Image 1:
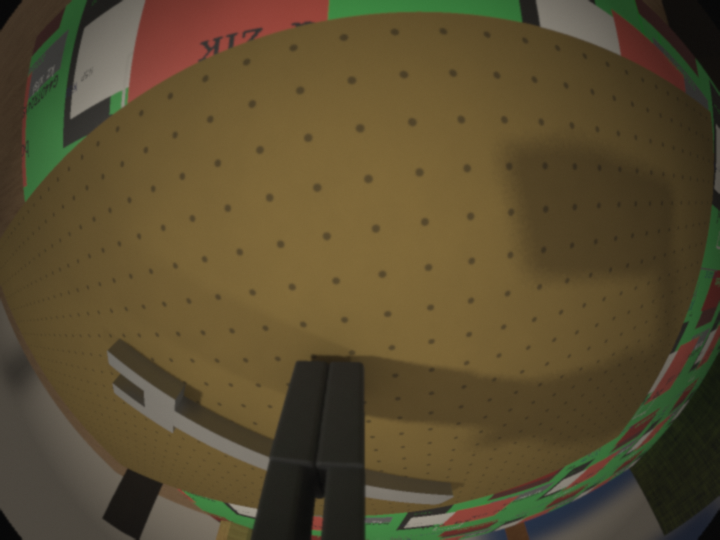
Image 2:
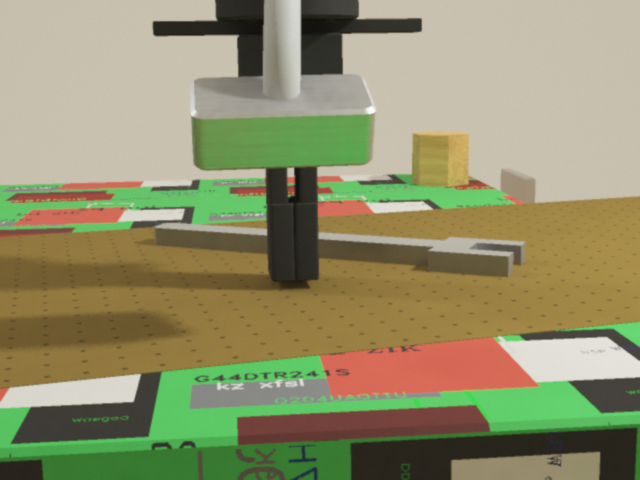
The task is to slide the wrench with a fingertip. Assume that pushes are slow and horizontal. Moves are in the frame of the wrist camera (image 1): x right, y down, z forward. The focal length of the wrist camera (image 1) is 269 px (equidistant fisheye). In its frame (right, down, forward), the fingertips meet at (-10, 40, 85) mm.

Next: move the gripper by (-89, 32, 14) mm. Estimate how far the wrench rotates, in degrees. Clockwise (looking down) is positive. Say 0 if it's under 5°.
-18
